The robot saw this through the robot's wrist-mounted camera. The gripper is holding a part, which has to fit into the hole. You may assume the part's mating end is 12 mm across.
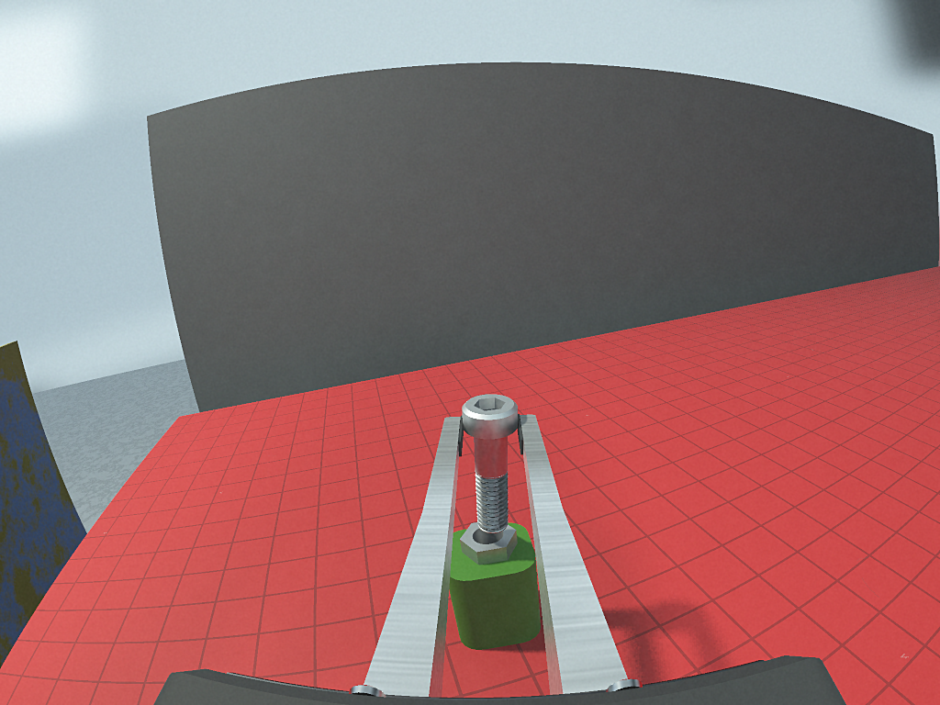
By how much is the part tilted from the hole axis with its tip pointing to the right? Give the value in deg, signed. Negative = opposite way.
-4.7
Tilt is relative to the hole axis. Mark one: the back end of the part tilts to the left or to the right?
right
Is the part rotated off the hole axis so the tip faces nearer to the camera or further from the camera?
further
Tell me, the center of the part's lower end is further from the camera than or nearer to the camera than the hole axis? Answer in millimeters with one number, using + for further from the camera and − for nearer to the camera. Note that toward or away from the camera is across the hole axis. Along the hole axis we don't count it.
-2.9
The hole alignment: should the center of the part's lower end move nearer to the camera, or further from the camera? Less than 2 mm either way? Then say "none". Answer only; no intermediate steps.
further
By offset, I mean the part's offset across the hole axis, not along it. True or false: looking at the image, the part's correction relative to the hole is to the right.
False
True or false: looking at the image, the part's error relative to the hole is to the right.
True
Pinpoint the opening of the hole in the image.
[488, 534]
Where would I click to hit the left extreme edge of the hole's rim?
[472, 536]
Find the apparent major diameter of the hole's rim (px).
31
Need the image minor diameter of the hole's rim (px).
18
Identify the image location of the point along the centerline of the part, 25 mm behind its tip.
[491, 470]
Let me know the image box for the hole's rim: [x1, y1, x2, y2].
[472, 525, 503, 544]
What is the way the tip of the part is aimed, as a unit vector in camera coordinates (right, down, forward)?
[0.04, 0.94, 0.33]
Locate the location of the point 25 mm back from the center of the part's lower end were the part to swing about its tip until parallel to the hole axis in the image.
[485, 468]
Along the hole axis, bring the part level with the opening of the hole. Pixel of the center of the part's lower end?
[494, 538]
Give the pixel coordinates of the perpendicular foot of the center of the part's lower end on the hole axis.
[486, 520]
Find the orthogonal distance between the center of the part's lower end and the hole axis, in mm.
3.7
